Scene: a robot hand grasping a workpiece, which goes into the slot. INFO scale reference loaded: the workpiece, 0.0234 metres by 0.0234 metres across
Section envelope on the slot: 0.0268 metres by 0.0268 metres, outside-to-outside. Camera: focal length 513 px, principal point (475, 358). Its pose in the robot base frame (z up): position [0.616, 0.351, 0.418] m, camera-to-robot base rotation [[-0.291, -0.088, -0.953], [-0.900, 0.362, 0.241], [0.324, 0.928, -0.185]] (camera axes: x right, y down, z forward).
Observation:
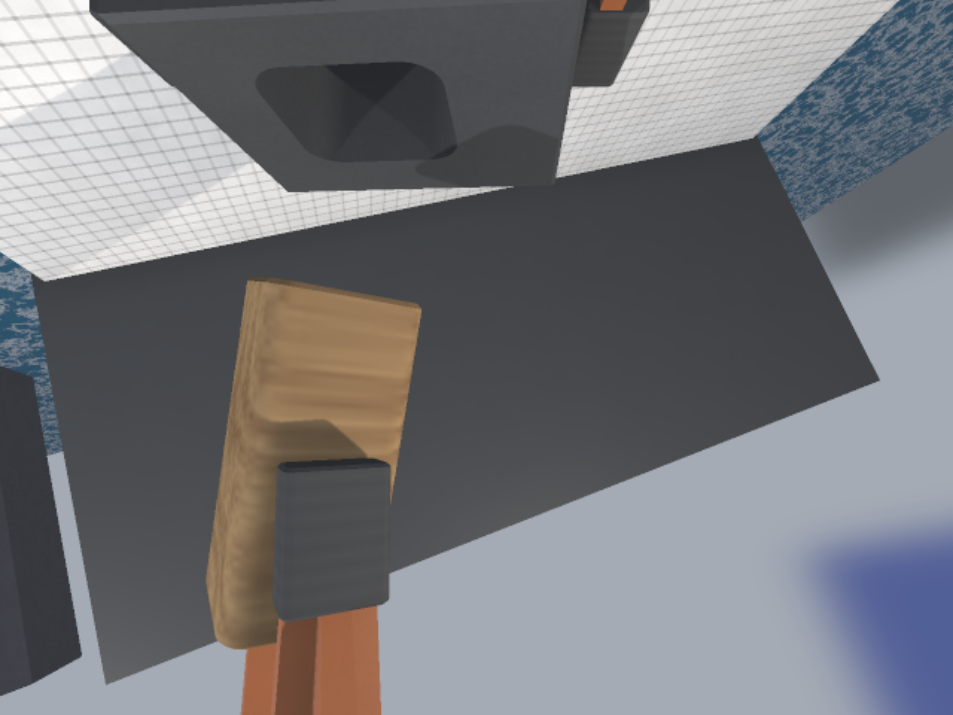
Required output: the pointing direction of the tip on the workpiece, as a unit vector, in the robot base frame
[0.10, -0.52, -0.85]

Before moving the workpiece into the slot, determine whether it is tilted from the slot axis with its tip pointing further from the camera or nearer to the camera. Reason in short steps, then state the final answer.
If it were straight, the workpiece would be seen about 78° from end-on
It's seen about 89° from end-on
Its tail end leans 89 - 78 = 11° further from the camera, so its tip points nearer to the camera
So: Nearer

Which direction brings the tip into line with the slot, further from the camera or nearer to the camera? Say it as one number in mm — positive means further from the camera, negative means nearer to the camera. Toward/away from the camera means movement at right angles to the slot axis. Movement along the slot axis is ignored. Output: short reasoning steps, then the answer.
Tip at (333, 290), slot at (366, 120)
Gap along the axis ≈ 26.2 mm
Pushed straight in, it lands at (338, 134)
Its miss has a component of 17.1 px further from the camera
Scale that way ≈ 3.22 px/mm
Offset = 17.1 / 3.22 = 5.3 mm
So: -5.3

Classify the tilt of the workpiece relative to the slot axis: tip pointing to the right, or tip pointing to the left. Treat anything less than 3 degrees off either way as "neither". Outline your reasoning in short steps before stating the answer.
Tip at (333, 290)
20 mm back along its center line: (315, 412)
If it were straight, that would be at (329, 415)
The difference has a component of 15.2 px to the left
At about 6.51 px/mm, that's 15.2 / 6.51 = 2.3 mm
Its tail end leans asin(2.3 / 20) = 7° that way, so its tip points to the right
So: Right

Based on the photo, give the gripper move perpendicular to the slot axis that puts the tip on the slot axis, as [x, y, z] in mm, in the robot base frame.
[2.3, -6.0, 2.2]

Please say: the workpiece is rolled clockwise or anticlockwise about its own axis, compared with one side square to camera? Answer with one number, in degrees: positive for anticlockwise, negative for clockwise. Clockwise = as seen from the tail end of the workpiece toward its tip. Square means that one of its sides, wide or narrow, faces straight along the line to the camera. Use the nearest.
-16

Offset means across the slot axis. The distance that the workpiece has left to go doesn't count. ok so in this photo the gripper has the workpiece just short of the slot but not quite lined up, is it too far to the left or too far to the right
too far to the left

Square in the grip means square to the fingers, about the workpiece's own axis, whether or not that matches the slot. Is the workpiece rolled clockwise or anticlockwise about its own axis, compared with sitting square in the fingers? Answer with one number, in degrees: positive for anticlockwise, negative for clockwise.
-6

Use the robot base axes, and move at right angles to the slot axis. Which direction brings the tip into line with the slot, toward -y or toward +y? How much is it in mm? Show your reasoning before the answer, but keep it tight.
Move to the right ≈ 4.3 mm, along [-0.52, -0.80, 0.30]
Move further from the camera ≈ -5.3 mm, along [-0.86, 0.49, -0.18]
y: 4.3 × -0.8 + -5.3 × 0.49 = -6.0 mm
So: 6.0 mm -y

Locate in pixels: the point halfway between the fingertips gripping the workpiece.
(309, 452)

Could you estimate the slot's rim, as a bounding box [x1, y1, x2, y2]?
[239, 59, 460, 163]

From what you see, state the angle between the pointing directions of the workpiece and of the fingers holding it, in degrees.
13

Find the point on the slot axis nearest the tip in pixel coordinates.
(362, 284)

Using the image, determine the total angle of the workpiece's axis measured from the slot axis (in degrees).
13
